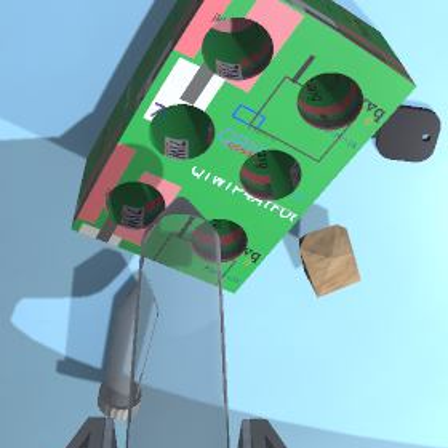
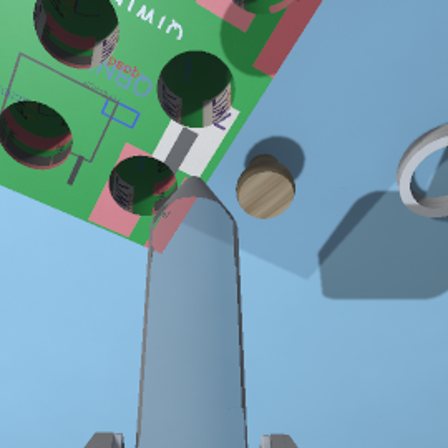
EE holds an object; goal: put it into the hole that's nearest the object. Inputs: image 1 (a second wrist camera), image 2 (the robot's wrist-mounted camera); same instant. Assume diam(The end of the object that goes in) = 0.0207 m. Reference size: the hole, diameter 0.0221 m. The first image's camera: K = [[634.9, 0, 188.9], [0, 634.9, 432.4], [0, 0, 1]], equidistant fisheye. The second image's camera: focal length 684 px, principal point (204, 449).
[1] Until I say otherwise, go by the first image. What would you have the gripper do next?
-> It's lined up and straight, so guide it straight in.
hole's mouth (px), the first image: (181, 132)
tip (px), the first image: (181, 204)
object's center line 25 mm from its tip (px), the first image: (180, 261)
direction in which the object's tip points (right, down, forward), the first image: [0.00, -0.83, 0.55]
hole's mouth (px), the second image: (196, 91)
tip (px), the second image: (194, 185)
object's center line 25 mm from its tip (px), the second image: (193, 253)
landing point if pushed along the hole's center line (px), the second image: (195, 92)
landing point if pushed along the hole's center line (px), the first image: (182, 131)

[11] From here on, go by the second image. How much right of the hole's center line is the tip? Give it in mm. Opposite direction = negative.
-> 0

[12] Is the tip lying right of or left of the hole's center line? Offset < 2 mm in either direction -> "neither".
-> neither
